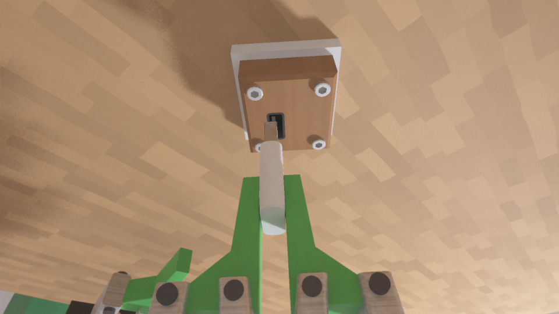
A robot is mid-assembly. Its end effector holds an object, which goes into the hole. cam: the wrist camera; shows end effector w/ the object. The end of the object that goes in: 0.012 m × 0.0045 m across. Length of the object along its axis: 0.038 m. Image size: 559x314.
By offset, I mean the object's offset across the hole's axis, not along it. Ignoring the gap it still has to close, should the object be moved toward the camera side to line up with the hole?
No
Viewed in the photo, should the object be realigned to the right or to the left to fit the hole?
Right
